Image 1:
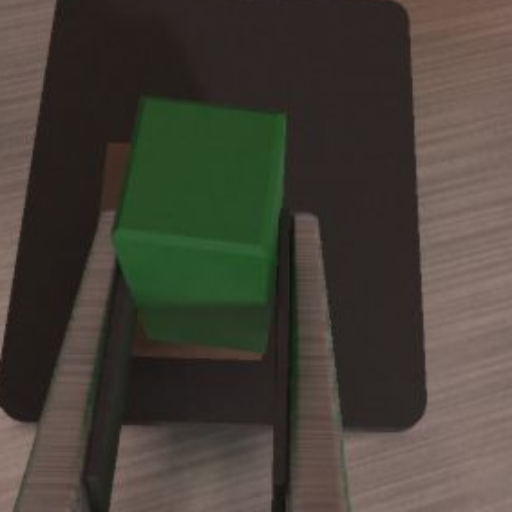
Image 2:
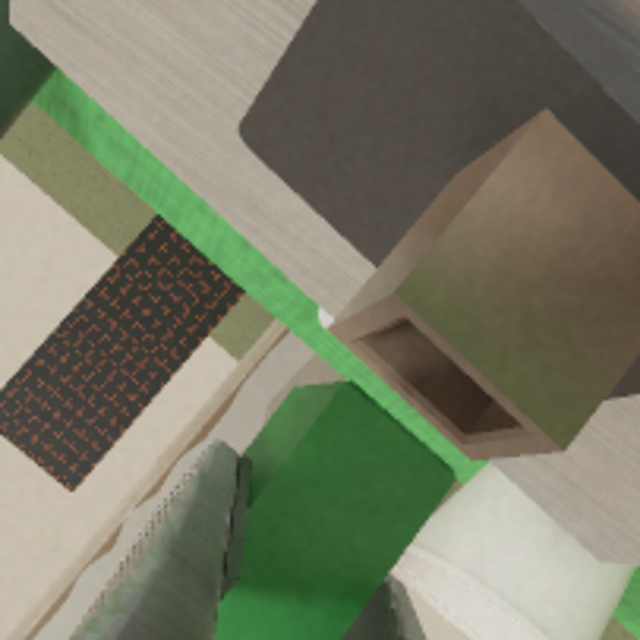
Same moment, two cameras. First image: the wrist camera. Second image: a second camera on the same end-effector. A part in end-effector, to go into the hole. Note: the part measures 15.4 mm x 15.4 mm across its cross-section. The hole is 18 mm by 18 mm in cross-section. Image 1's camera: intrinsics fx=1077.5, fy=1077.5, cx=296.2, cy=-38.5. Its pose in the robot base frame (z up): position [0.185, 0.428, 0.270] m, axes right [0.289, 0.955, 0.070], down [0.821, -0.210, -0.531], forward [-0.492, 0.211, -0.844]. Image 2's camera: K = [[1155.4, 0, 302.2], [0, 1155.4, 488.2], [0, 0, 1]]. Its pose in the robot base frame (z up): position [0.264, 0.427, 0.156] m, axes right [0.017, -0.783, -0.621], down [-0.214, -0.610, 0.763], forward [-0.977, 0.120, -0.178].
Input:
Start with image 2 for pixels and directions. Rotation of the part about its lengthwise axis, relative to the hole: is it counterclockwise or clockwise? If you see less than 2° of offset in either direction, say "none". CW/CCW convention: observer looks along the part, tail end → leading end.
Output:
clockwise
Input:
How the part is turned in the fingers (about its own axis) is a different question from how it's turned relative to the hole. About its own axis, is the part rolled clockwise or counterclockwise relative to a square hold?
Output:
clockwise
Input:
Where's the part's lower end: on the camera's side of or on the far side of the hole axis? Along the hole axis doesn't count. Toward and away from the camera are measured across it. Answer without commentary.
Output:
camera's side
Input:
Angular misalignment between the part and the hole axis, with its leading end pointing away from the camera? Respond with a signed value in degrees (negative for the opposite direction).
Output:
-1
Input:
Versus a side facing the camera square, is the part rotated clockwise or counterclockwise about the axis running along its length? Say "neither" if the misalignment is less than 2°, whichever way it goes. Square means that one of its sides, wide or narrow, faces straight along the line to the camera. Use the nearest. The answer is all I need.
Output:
clockwise
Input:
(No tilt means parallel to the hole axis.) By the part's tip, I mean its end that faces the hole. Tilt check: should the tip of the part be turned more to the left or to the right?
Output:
right
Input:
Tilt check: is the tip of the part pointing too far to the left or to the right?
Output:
left
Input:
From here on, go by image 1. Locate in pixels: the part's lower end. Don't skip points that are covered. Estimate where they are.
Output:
[216, 288]
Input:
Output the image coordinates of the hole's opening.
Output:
[185, 226]
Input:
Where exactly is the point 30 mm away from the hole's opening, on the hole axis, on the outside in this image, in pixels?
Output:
[181, 149]
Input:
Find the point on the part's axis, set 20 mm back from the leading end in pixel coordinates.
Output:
[210, 240]
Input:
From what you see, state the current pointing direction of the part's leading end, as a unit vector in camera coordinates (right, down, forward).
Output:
[-0.03, 0.54, 0.84]
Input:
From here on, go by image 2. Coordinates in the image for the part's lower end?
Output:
[376, 425]
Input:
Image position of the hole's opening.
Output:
[436, 386]
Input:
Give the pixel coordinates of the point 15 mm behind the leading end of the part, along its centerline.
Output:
[291, 539]
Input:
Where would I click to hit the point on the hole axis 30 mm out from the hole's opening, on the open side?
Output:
[277, 584]
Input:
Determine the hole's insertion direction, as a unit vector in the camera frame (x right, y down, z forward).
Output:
[0.62, -0.76, 0.18]
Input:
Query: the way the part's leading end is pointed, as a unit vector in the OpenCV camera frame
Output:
[0.59, -0.79, 0.16]
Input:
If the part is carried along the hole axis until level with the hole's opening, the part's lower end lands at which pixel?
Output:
[443, 342]
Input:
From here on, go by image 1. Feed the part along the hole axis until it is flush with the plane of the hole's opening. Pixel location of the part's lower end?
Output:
[215, 310]
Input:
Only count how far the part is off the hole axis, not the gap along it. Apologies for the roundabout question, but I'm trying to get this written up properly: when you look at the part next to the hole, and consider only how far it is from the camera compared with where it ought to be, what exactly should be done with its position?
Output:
Move it farther from the camera
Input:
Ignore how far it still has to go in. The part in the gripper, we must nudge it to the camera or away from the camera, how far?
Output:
Away from the camera, 12.4 mm.
